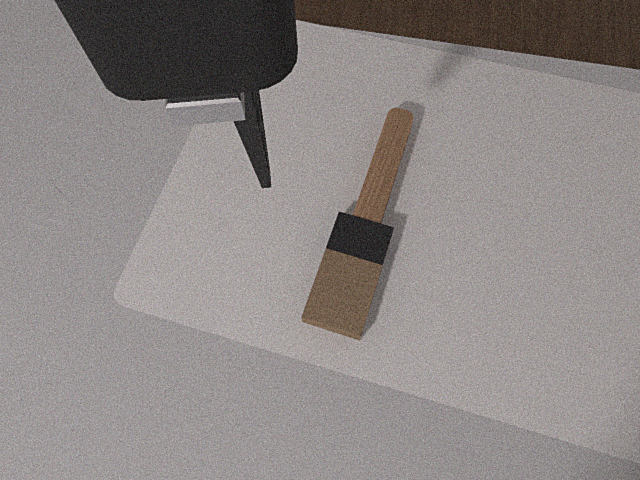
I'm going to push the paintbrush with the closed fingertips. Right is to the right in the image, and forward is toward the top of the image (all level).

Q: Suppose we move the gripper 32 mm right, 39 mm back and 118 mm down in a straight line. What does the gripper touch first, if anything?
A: The paintbrush
